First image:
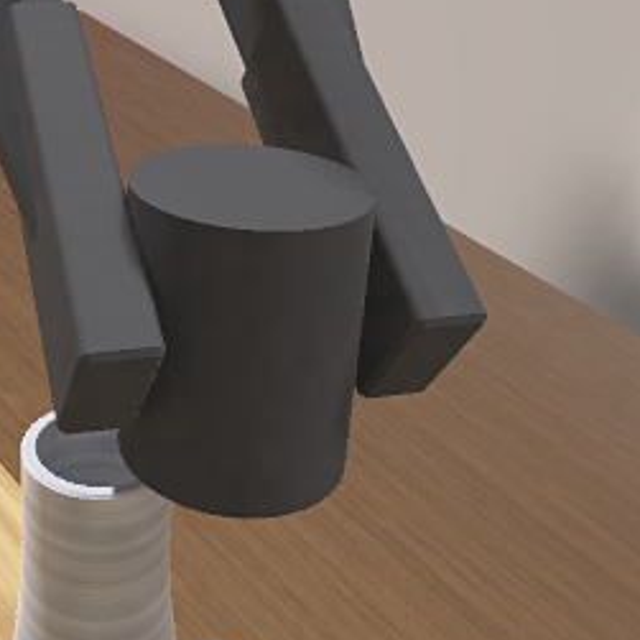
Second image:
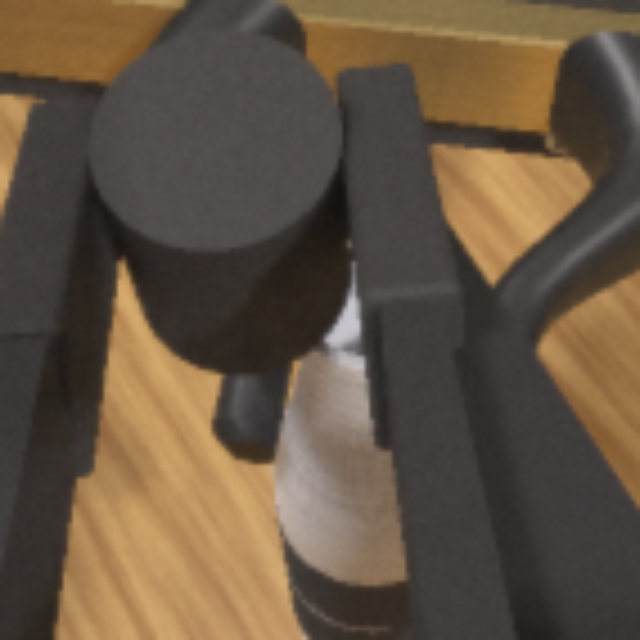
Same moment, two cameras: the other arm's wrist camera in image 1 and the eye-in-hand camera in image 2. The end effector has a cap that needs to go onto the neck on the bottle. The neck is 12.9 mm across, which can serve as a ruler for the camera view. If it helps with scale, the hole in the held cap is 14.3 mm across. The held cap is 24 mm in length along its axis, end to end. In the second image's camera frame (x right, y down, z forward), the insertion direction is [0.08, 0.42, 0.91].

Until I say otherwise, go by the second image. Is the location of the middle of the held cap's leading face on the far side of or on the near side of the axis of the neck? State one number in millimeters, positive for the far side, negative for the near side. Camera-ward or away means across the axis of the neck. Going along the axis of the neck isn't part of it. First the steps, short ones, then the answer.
The second image: leading end at [244, 277], neck at [369, 300]
The first image: leading end at [229, 446], neck at [97, 445]
Let g be the gap along the axis, d the offset away from the second image's camera, and s the offset to the right in the second image
s ≈ -10.6 mm
In the second image it looks 2.1 mm out along the axis: 0.45 g + 0.89 d + 0.08 s = 2.1
In the first image it looks 0.2 mm out along the axis: 0.8 g - 0.58 d - 0.15 s = 0.2
Solving: g = 0.5 mm, d = 3.1 mm
Answer: 3.1
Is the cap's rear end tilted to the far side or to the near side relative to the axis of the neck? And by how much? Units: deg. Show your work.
If it were straight, the cap would be seen about 28° from end-on
It's seen about 27° from end-on
Its rear end leans 28 - 27 = 1° to the near side, so its leading end points to the far side
Answer: near side, 1°
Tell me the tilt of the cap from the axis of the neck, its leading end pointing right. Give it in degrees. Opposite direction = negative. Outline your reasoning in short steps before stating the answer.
Leading end at [244, 277]
20 mm back along its center line: [219, 161]
If it were straight, that would be at [224, 155]
The difference has a component of 5.3 px left
At about 13.21 px/mm, that's 5.3 / 13.21 = 0.4 mm
Its rear end leans asin(0.4 / 20) = 1° that way, so its leading end points right
Answer: 1
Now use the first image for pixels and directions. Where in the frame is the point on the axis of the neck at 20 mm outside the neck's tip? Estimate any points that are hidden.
[100, 229]
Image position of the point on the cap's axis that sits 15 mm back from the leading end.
[241, 283]
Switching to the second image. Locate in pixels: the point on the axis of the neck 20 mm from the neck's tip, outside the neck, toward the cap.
[368, 180]
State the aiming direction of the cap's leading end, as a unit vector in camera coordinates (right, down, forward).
[0.10, 0.39, 0.92]
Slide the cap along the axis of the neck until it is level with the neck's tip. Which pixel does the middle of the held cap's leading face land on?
[244, 279]
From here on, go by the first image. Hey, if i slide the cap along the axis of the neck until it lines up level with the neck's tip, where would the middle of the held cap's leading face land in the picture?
[229, 450]
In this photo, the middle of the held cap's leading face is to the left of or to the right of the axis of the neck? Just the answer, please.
right
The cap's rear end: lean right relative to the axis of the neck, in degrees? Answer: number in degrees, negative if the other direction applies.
1
